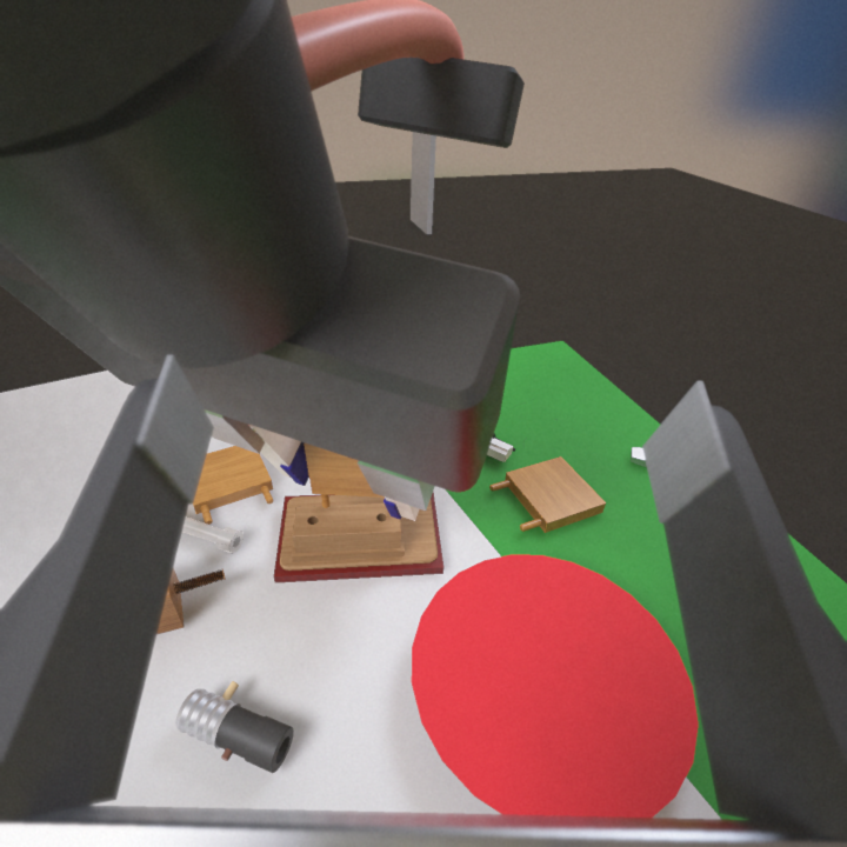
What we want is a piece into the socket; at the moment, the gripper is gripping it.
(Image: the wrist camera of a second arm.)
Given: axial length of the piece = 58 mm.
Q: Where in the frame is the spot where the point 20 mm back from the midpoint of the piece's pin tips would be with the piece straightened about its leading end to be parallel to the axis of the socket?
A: x=358, y=482
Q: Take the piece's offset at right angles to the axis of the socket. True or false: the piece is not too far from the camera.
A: False
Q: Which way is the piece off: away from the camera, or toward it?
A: away
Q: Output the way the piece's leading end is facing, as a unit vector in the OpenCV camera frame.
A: [-0.04, 0.75, 0.67]
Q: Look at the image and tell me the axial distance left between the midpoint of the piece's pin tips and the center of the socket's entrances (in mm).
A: 2
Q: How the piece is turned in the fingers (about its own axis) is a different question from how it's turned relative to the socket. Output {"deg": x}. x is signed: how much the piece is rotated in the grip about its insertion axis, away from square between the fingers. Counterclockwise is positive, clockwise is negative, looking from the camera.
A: {"deg": 17.7}
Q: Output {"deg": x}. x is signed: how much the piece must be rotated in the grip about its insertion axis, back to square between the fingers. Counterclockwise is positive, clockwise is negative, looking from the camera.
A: {"deg": -17.7}
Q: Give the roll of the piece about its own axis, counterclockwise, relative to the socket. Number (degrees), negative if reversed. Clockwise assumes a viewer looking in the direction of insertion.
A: -7.2
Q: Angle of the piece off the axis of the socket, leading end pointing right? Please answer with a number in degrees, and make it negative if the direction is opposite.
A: 0.4
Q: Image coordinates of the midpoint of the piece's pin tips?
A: x=359, y=507
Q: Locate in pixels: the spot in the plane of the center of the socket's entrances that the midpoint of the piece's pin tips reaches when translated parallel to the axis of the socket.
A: x=359, y=509
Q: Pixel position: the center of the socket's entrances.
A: x=347, y=518
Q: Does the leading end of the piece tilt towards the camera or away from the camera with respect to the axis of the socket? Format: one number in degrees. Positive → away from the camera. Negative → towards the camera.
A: 0.0
